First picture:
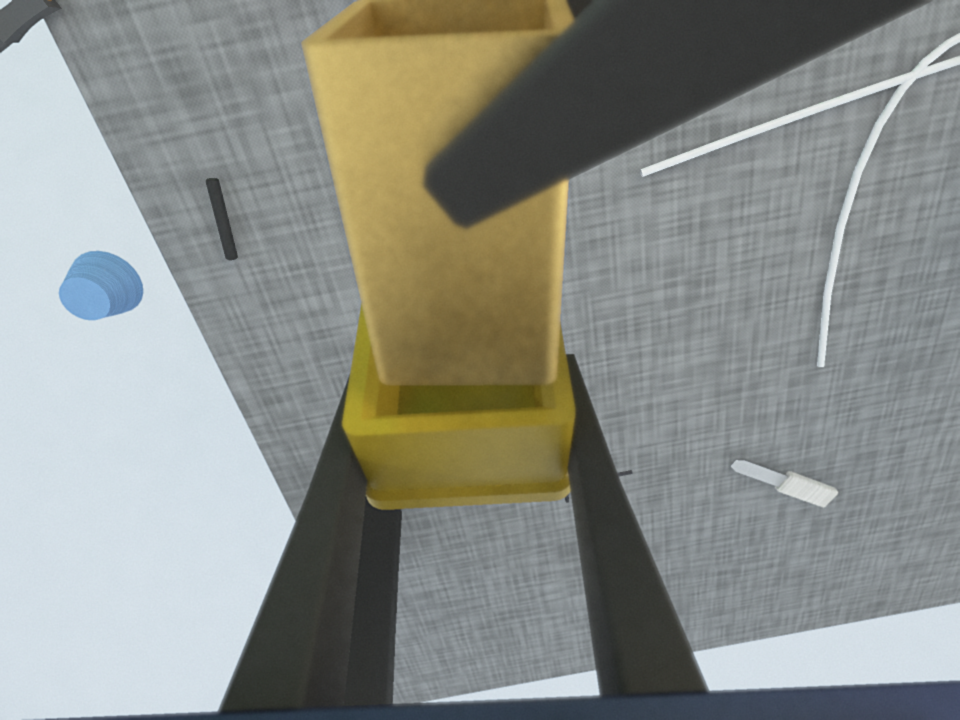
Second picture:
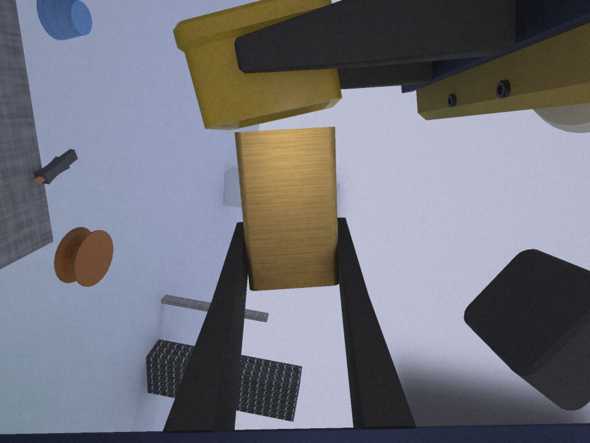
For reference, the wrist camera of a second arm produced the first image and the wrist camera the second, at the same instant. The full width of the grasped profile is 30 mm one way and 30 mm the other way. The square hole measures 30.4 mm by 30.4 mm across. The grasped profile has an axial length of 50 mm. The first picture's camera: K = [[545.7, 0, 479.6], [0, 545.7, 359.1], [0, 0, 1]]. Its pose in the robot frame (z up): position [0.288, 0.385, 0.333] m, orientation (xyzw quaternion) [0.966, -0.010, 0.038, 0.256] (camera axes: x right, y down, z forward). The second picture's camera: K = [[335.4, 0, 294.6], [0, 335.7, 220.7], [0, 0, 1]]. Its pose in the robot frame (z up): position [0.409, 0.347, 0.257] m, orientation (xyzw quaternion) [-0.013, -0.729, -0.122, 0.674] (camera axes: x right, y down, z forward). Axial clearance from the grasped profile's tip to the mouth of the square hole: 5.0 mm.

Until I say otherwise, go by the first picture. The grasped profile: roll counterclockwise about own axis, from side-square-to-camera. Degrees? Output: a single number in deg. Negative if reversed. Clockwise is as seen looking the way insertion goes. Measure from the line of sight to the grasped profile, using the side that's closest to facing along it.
-6

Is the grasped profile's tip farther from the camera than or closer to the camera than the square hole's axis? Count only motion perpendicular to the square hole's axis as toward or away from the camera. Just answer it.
Closer

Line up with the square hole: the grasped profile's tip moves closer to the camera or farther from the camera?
Farther

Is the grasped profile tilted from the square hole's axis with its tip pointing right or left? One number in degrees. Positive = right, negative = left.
-1

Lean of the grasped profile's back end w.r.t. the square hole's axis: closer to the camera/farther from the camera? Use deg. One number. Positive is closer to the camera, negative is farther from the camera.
-9

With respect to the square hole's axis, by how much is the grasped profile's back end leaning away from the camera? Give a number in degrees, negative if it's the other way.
9

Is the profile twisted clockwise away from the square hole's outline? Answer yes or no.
Yes

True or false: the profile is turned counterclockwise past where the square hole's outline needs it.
False

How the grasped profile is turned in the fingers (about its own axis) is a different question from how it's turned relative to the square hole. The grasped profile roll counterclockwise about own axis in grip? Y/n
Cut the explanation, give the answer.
No
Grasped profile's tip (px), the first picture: [471, 328]
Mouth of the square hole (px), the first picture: [457, 341]
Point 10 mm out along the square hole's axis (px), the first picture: [453, 304]
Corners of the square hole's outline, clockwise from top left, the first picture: [387, 292], [529, 284], [543, 400], [373, 409]
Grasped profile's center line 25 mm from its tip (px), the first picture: [462, 202]
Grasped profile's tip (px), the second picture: [284, 130]
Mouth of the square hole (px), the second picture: [277, 116]
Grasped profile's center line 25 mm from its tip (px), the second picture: [289, 203]
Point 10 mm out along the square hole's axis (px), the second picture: [283, 146]
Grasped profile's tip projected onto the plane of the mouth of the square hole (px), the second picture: [281, 115]
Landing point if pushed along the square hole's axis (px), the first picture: [473, 346]
